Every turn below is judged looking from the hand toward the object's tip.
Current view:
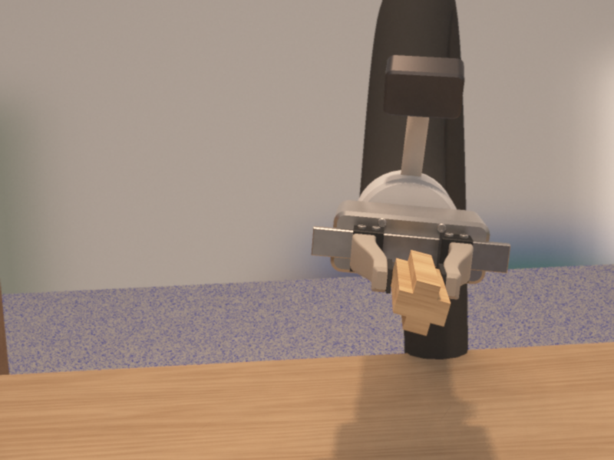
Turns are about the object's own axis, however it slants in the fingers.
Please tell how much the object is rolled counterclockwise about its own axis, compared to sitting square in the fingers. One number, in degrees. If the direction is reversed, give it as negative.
10
